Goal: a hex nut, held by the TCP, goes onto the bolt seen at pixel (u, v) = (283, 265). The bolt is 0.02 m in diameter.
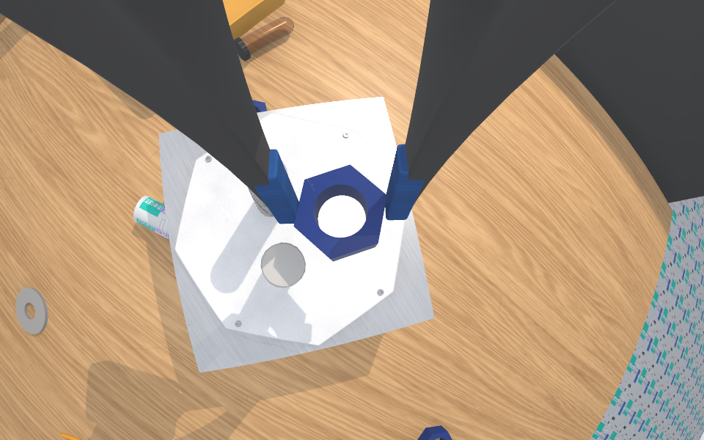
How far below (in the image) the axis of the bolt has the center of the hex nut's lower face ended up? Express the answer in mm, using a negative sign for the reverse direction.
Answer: -19.8

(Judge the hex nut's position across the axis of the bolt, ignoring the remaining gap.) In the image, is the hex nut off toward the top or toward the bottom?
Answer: Top

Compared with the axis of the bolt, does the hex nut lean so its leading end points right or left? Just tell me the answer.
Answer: right

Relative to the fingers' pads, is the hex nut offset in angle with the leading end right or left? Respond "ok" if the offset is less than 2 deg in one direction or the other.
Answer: ok

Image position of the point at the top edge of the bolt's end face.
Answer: [283, 244]

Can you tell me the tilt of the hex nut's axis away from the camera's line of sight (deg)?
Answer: 10.3 deg

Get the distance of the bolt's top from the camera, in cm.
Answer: 14.5 cm

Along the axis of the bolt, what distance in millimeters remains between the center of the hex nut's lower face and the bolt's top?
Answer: Unclear from nearly end-on: about 4 to 19 mm. A look from the side would help.

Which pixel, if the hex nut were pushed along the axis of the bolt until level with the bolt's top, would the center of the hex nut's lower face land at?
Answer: [339, 220]

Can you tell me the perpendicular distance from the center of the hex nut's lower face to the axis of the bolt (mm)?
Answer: 31.4 mm
